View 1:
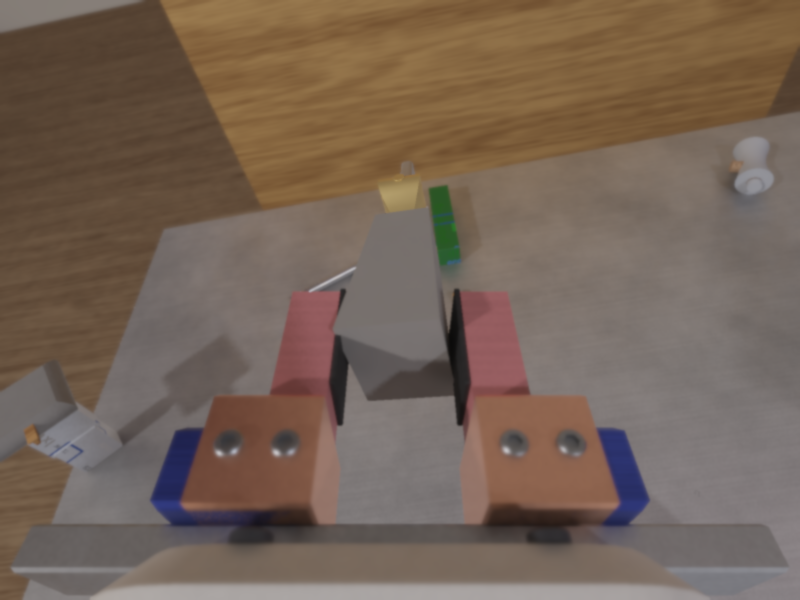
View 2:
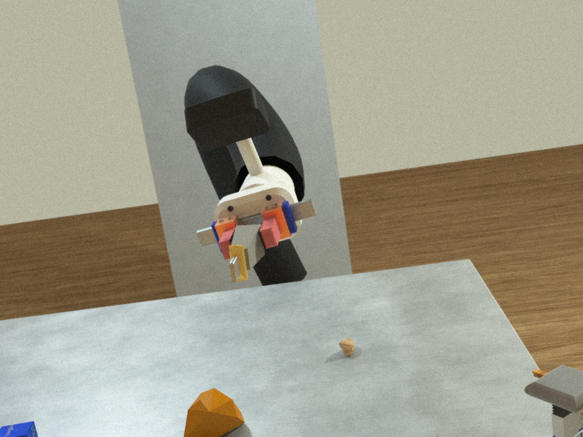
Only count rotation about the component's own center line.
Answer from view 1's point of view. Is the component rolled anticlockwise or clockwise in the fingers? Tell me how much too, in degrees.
Anticlockwise, 12°
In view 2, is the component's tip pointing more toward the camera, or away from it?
Toward
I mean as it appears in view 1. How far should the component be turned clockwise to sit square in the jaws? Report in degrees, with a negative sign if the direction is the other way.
12
